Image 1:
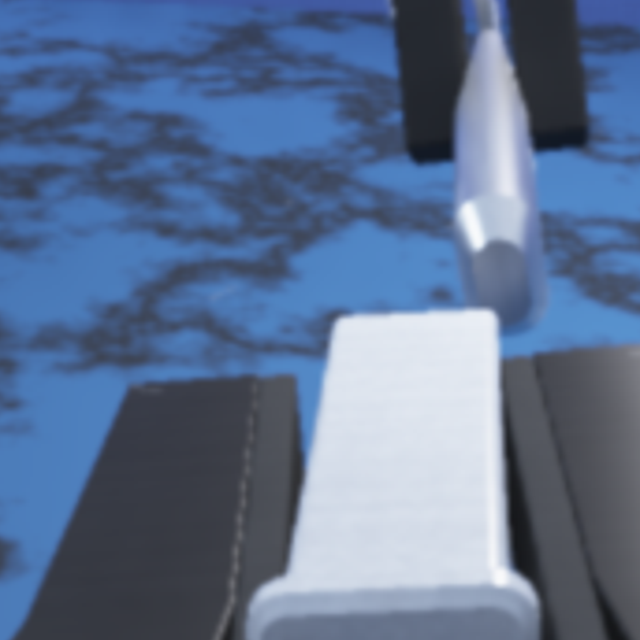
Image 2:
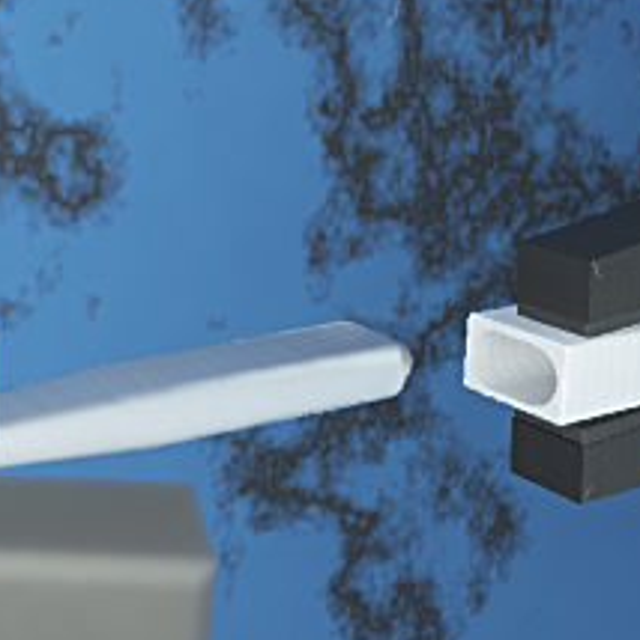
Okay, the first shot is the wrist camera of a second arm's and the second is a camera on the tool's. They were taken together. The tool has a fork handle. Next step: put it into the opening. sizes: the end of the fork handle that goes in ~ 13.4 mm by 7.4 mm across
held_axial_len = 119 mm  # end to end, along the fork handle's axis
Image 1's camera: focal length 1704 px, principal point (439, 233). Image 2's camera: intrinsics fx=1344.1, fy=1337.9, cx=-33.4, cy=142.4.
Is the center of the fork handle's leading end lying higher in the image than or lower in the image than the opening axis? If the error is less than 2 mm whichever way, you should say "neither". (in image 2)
Higher

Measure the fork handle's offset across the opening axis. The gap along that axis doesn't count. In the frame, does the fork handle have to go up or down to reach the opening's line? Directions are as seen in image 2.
It has to go down in the frame.

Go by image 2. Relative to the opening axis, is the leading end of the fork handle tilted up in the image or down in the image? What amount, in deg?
0 degrees

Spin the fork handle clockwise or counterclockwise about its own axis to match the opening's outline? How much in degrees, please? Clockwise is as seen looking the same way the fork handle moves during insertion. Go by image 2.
6 degrees counterclockwise

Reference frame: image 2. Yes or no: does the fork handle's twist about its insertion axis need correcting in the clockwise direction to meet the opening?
No

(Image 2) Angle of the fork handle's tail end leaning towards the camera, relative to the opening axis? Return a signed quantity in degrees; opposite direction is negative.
0

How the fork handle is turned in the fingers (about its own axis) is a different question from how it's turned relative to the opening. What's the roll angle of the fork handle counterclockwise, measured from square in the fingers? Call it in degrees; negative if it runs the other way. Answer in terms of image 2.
-3

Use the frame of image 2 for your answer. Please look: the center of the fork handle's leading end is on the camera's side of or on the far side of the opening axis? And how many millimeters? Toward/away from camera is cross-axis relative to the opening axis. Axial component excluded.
3.4 mm to the camera's side

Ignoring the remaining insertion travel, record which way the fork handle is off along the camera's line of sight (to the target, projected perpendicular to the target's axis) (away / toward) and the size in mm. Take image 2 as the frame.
Toward, 3.4 mm
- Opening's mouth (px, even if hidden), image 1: (422, 423)
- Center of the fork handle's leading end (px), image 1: (502, 283)
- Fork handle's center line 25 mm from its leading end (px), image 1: (497, 189)
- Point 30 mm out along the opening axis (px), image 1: (431, 271)
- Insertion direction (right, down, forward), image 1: [-0.02, 0.34, -0.94]
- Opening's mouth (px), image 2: (512, 367)
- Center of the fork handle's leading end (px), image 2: (388, 353)
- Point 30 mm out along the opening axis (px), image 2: (347, 403)
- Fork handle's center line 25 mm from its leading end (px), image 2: (234, 384)
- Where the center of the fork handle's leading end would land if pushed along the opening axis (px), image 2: (520, 327)
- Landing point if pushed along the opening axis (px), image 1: (508, 408)

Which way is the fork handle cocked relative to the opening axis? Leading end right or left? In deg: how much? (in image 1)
0 degrees
